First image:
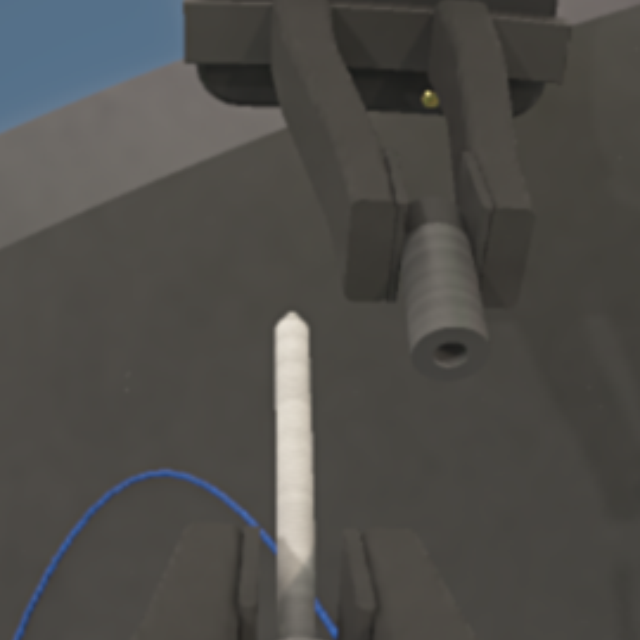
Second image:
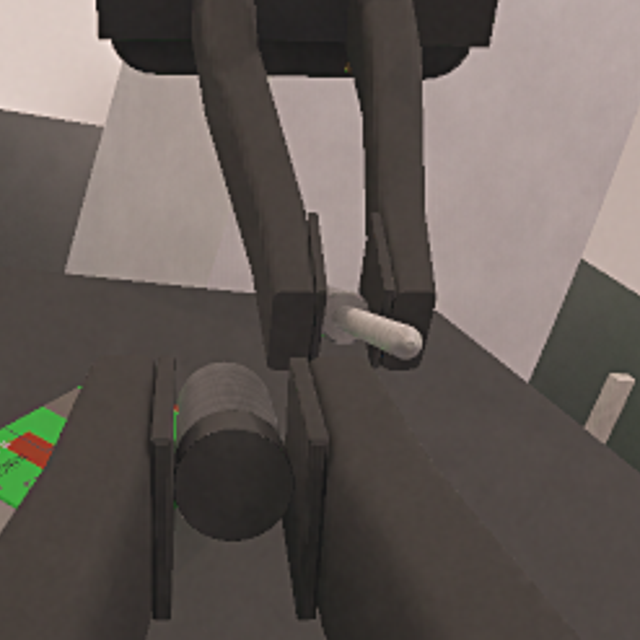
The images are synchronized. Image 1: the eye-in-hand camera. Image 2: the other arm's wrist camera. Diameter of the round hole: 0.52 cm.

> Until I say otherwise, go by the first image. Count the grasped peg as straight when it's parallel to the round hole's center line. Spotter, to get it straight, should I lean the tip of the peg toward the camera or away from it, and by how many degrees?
Away from the camera, 6°

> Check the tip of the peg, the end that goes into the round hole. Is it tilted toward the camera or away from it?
Toward the camera

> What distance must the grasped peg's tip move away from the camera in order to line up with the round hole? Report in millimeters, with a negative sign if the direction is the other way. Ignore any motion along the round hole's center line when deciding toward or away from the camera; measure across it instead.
12.3

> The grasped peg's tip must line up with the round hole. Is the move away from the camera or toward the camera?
Away

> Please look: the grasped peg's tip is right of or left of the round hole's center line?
Left

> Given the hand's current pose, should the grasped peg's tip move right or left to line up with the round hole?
Right
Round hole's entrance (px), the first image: (450, 354)
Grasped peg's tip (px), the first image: (291, 315)
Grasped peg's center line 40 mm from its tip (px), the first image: (296, 565)
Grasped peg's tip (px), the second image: (410, 344)
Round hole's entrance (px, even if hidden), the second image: (224, 407)
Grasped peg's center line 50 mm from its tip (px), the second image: (346, 318)
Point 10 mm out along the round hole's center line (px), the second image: (221, 389)
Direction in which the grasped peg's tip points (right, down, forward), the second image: [0.01, 0.00, -1.00]
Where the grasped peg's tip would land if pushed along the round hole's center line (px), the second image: (412, 346)
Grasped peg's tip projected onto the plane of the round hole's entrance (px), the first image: (291, 309)

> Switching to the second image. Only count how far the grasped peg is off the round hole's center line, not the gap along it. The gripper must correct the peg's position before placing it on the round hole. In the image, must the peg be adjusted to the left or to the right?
To the left

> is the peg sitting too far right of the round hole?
yes
